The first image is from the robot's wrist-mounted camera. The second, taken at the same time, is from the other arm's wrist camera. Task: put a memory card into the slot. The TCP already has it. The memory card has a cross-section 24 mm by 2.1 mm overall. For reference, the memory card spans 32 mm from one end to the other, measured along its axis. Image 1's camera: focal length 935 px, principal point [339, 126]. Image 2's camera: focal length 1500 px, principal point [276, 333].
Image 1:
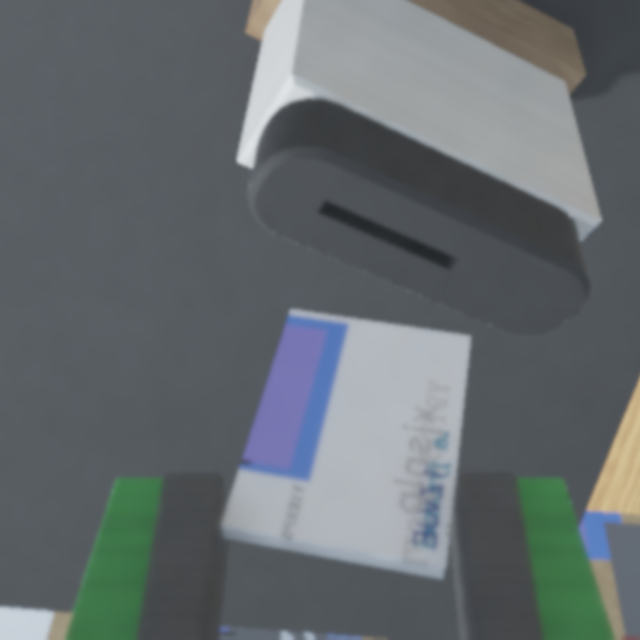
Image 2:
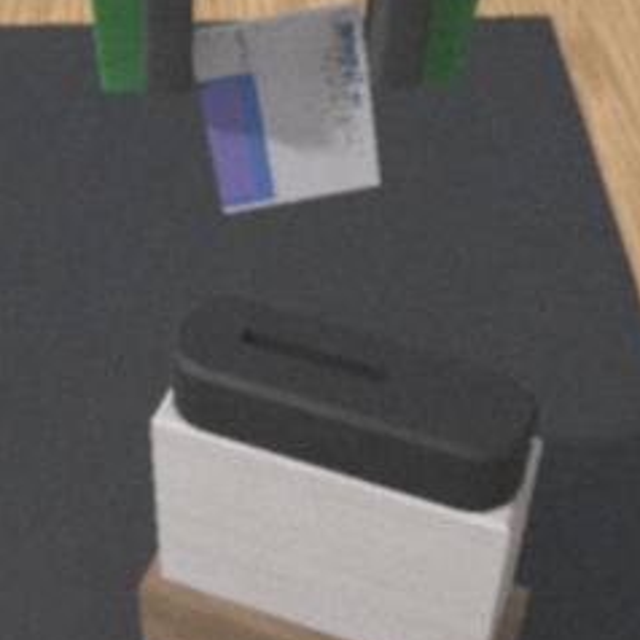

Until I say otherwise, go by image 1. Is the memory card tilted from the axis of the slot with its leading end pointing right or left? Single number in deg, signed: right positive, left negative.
8
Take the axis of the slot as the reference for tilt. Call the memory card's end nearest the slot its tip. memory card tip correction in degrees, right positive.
-8
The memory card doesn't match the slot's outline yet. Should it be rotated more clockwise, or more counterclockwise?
It should be rotated more clockwise.
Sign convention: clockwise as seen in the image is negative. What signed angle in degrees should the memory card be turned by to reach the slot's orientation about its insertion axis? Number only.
-28
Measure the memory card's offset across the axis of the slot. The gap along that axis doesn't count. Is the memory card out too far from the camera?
No
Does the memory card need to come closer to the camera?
No.
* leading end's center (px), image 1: [379, 327]
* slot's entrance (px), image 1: [389, 236]
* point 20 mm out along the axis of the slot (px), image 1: [388, 332]
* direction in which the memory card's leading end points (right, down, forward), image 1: [0.19, -0.57, 0.80]
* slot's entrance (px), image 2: [312, 355]
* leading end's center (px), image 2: [301, 195]
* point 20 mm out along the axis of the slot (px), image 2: [317, 265]
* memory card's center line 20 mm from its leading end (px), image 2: [284, 89]
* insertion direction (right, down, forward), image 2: [-0.02, 0.70, 0.71]
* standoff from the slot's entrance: 26.7 mm
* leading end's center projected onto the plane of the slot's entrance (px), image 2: [296, 319]
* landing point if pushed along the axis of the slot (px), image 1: [381, 195]
